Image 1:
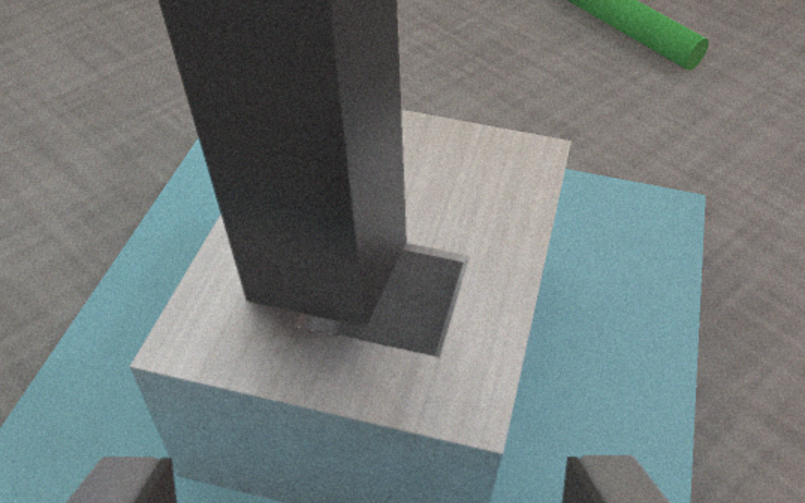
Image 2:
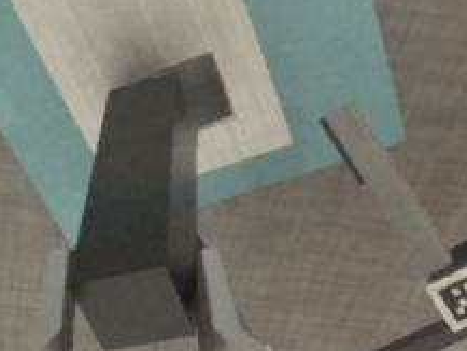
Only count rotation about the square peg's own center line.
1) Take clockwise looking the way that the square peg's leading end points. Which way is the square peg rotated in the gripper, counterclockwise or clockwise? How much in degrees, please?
counterclockwise, 20 deg

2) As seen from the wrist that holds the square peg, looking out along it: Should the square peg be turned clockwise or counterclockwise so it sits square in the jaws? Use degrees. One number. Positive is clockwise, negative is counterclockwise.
+20

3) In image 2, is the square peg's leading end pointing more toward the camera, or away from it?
away

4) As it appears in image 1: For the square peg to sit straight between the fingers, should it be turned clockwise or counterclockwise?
clockwise

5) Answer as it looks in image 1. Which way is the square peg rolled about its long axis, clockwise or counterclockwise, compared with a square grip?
counterclockwise
